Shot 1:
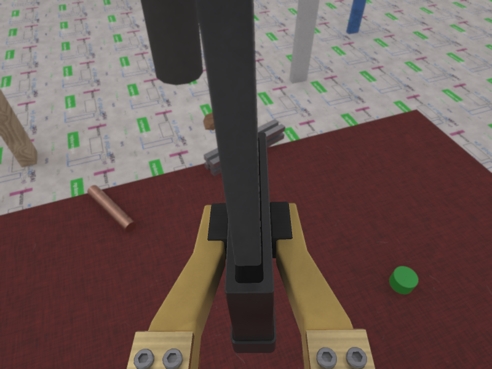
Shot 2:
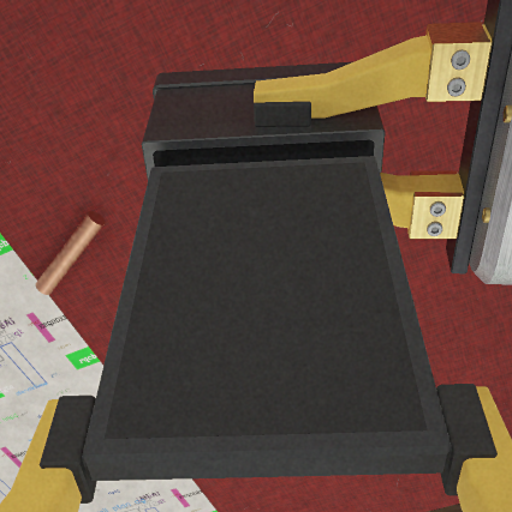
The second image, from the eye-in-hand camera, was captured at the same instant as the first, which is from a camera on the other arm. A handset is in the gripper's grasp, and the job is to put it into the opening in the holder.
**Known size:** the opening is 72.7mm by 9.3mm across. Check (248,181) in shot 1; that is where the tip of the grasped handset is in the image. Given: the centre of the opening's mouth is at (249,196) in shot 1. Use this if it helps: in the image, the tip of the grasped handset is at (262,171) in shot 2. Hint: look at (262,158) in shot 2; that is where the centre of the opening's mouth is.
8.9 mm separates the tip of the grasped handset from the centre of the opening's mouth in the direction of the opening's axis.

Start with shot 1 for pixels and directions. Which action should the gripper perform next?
It's lined up and straight, so slide it straight in.
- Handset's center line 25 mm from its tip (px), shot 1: (244,128)
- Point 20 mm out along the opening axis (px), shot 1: (247,159)
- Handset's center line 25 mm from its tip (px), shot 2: (262,212)
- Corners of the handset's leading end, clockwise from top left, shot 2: (154,168), (371,157), (370,174), (157,184)
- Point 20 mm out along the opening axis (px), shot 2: (262,188)
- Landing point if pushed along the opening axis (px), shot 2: (262,158)
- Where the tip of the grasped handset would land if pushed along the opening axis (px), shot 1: (249,196)
